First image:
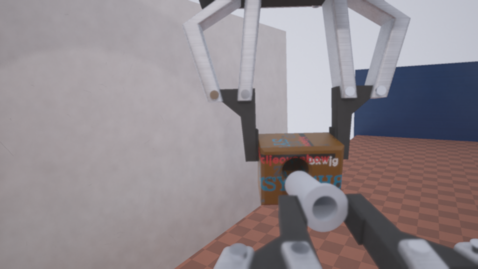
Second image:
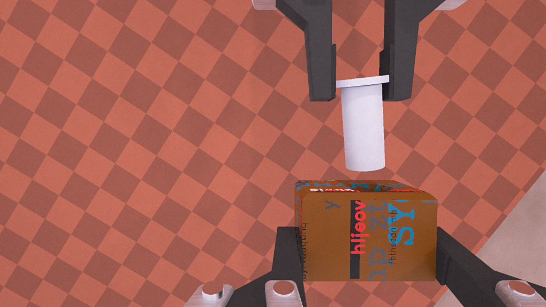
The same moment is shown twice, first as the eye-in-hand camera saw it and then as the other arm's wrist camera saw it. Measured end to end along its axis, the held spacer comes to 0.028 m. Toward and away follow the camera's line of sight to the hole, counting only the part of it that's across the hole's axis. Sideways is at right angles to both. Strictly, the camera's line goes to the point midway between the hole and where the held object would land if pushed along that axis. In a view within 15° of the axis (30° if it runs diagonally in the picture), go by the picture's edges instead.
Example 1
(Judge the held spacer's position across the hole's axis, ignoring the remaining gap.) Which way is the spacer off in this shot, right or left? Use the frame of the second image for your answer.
It's off to the left.
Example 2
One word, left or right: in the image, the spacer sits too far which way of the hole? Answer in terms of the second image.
left
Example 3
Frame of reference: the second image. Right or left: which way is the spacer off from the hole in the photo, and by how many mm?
Left, 1 mm
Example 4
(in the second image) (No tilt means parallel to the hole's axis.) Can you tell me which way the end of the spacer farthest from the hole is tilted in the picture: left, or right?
Left
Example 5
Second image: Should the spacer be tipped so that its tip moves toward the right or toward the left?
Its tip should move toward the left.
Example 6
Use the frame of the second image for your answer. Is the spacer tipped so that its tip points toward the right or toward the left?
Its tip points toward the right.
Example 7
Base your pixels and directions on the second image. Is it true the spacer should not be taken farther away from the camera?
Yes
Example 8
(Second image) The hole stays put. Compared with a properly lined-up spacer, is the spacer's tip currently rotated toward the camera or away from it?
The tip is rotated 10° away from the camera.
